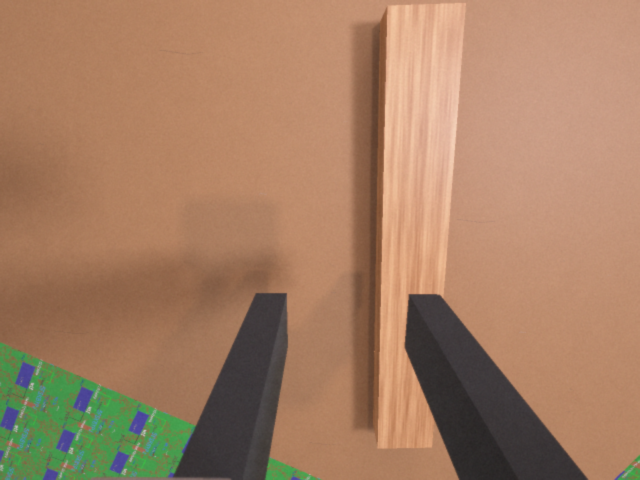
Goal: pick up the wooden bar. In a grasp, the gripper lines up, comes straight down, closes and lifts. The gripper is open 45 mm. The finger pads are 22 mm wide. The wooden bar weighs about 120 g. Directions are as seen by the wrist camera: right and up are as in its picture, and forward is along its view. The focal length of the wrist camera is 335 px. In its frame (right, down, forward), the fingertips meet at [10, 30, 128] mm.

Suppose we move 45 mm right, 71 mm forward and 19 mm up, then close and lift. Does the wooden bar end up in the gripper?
Yes.

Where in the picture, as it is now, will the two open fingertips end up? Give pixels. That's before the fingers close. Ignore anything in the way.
[375, 258] and [450, 258]

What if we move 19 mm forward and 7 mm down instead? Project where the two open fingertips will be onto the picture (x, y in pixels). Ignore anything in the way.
[292, 323] and [394, 323]

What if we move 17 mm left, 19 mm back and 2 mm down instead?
[230, 336] and [368, 337]

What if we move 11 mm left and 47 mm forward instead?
[275, 297] and [361, 297]

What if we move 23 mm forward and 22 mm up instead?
[292, 257] and [392, 258]

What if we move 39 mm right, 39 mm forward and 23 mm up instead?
[373, 253] and [463, 254]

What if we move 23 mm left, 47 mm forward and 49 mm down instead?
[252, 391] and [338, 392]

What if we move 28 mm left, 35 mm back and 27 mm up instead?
[173, 249] and [335, 250]
